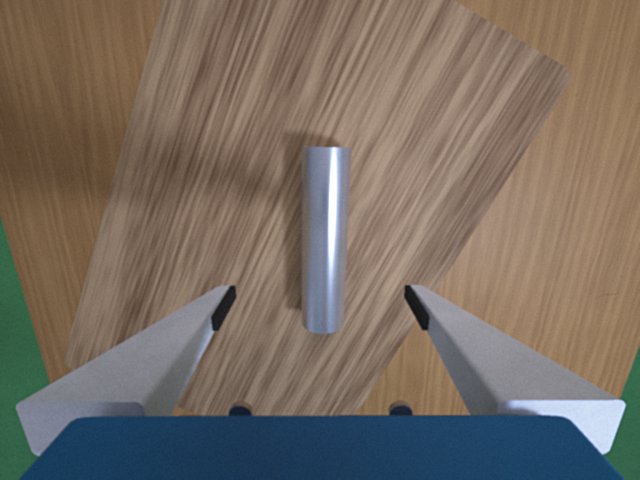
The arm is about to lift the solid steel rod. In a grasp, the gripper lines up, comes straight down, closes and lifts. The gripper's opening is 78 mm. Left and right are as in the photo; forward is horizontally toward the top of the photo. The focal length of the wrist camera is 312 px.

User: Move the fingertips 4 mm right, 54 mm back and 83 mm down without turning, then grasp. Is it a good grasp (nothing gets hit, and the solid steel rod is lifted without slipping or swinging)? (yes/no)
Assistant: no
